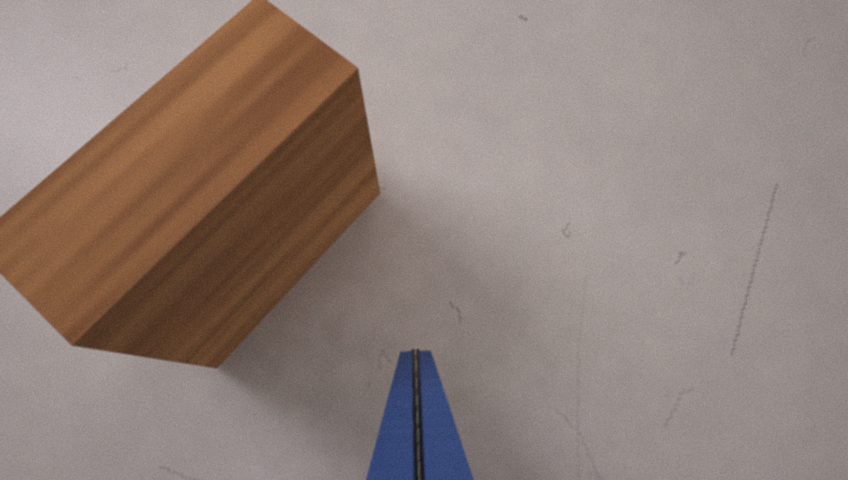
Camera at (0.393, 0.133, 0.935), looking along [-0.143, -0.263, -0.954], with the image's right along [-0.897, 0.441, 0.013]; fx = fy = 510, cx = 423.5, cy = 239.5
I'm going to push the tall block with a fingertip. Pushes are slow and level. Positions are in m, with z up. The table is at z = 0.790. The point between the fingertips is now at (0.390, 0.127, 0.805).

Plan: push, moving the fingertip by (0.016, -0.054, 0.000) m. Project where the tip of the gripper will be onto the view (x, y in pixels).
(275, 212)

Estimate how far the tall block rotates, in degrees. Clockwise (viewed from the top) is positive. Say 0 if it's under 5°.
-26
